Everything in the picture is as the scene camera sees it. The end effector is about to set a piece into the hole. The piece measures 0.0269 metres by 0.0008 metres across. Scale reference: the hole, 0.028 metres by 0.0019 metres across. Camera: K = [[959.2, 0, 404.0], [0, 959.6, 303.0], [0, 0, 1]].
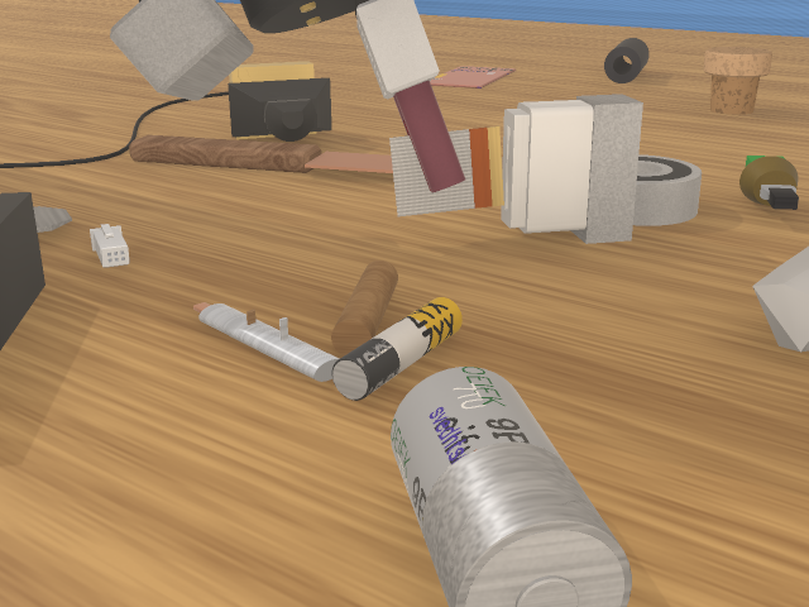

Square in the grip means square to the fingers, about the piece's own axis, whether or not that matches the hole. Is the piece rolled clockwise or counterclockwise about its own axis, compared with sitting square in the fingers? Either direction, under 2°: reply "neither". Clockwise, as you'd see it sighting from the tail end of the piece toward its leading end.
clockwise
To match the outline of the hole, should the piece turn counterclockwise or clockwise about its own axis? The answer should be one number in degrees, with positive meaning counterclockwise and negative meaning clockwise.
1
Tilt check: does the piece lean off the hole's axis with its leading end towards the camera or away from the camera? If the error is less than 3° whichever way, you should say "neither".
towards
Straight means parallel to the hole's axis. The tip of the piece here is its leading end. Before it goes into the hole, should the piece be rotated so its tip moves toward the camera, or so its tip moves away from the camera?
It should be rotated so its tip moves away from the camera.
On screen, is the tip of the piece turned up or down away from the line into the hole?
up
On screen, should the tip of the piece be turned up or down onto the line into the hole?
down
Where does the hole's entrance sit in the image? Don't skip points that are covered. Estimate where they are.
[507, 169]
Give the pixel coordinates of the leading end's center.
[501, 166]
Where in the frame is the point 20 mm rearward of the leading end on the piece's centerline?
[441, 172]
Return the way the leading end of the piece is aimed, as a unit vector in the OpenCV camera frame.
[0.99, -0.11, 0.01]
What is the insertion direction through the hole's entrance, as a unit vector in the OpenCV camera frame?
[0.98, -0.08, 0.17]
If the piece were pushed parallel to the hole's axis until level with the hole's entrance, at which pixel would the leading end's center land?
[505, 165]
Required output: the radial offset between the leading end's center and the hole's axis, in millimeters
2
